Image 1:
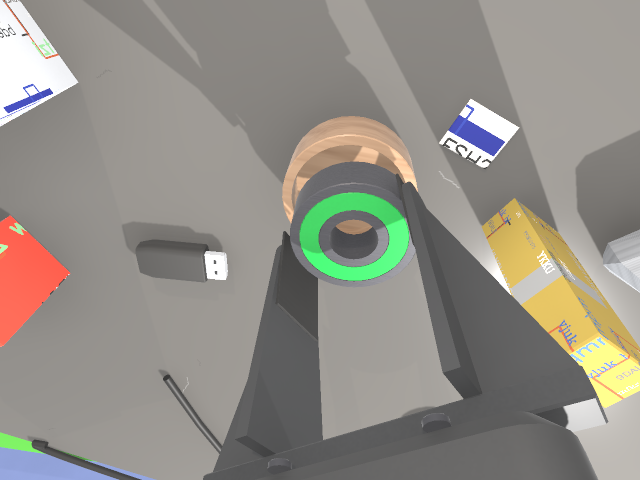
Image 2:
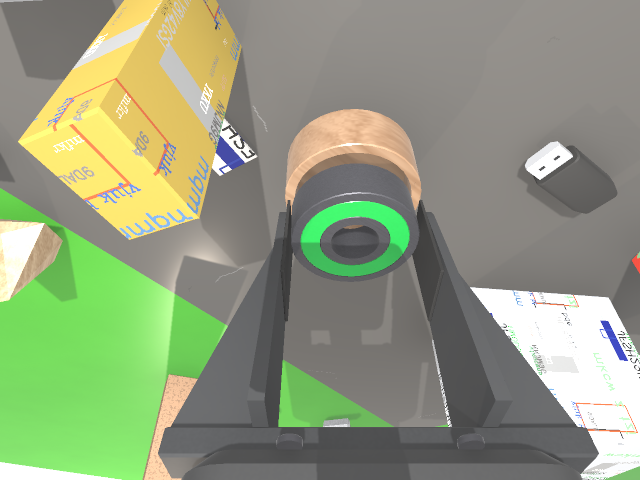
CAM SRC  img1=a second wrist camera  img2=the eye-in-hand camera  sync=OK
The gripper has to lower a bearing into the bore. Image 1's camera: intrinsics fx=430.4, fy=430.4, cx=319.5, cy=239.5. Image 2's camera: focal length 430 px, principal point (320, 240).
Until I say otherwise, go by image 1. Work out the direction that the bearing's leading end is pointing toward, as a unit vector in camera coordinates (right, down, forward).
[0.07, -0.59, 0.80]

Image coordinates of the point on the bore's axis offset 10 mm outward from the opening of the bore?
(348, 213)

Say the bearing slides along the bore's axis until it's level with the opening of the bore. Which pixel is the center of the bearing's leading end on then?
(354, 203)

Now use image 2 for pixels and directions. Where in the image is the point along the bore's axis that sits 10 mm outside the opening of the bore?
(354, 219)

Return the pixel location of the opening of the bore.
(352, 199)

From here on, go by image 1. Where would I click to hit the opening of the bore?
(349, 200)

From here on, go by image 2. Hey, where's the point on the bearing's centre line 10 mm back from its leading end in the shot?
(353, 232)

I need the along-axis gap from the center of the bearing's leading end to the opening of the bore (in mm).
8.9 mm

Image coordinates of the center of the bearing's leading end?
(351, 212)

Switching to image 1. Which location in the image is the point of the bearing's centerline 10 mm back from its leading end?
(353, 232)

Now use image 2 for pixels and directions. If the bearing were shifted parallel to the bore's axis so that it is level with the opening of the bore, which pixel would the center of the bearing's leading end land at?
(350, 195)

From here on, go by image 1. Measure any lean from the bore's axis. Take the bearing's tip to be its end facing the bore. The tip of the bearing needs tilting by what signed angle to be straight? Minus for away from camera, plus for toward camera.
-3.0°

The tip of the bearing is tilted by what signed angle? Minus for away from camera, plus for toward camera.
+3.0°

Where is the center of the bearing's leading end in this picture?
(354, 215)
